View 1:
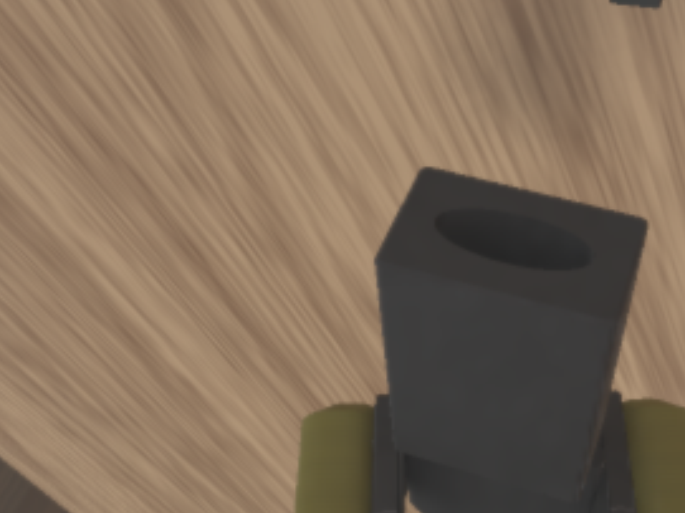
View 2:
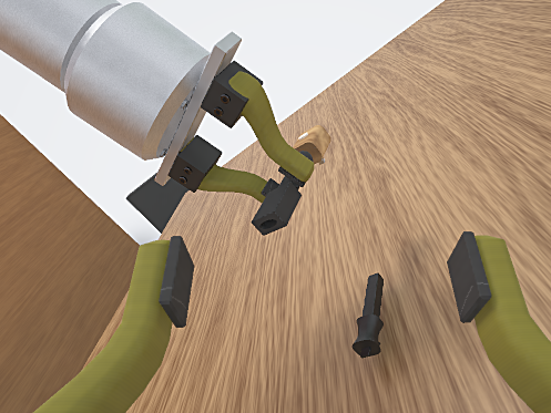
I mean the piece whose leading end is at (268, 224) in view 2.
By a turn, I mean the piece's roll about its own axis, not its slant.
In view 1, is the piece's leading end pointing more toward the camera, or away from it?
toward
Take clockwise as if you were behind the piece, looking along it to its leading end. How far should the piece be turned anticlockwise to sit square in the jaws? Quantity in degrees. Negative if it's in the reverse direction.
-20
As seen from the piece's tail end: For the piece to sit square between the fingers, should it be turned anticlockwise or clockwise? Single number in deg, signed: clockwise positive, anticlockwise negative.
+20
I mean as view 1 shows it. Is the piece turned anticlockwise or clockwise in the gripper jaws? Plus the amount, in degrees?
20° clockwise
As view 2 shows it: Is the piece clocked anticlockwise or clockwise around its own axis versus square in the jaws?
clockwise
